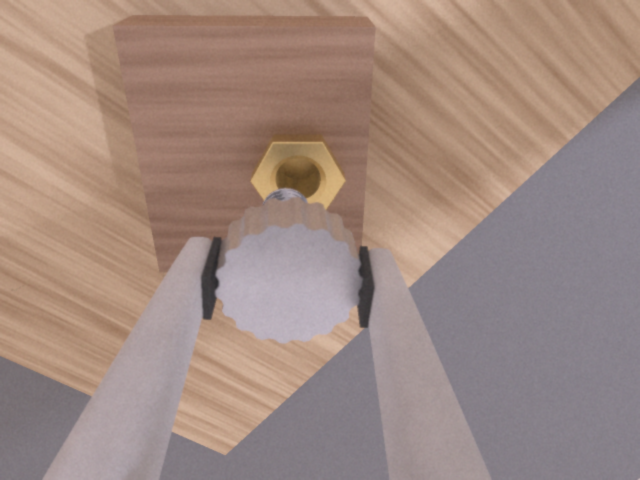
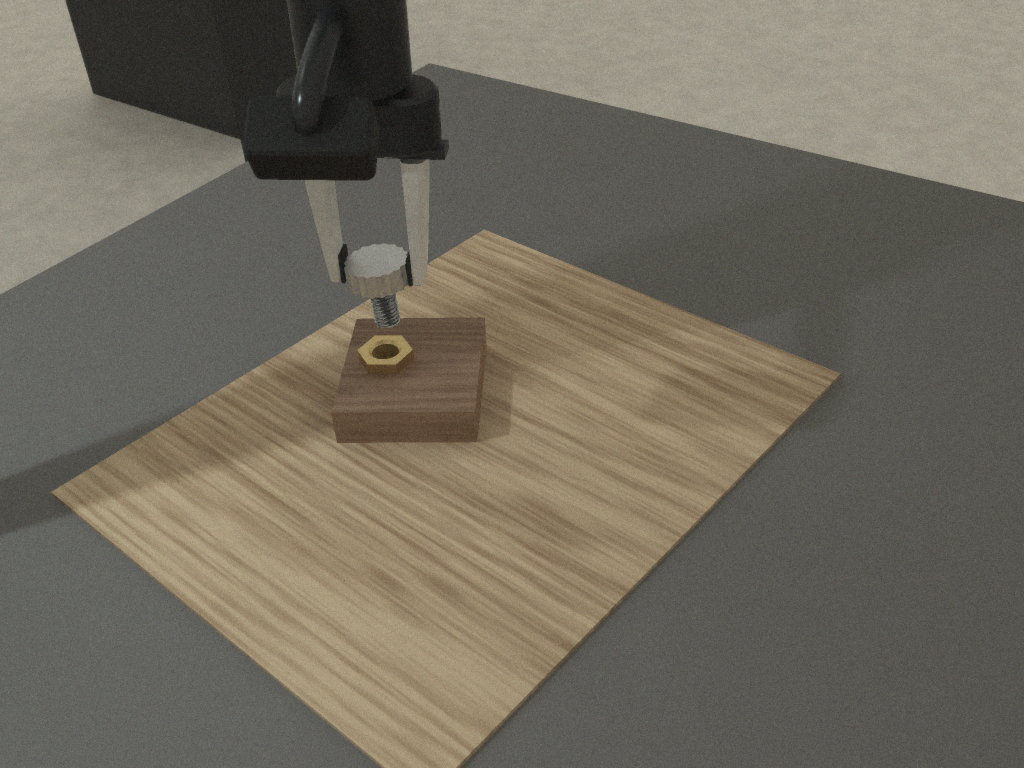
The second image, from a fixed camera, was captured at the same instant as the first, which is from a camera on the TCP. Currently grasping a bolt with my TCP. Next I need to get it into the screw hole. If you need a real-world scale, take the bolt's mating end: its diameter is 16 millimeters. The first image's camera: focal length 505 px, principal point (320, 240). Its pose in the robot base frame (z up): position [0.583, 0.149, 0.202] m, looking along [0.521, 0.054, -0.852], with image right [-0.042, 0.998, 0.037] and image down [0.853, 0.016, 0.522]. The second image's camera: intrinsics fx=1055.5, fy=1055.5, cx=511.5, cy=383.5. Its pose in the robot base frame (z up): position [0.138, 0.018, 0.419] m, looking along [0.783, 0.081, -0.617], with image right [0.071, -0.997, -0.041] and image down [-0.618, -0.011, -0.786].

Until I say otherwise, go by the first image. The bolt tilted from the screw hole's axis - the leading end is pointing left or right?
Left
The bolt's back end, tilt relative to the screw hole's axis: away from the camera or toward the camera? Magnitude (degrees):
0°
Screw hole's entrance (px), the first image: (298, 181)
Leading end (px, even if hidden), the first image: (285, 208)
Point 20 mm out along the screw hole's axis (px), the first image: (298, 207)
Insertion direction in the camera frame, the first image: [-0.04, -0.52, 0.85]
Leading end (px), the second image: (387, 321)
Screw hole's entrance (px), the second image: (385, 349)
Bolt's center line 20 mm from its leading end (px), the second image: (382, 294)
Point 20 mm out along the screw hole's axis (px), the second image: (381, 322)
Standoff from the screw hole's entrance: 21 mm
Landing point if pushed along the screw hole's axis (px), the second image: (391, 349)
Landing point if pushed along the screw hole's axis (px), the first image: (286, 181)
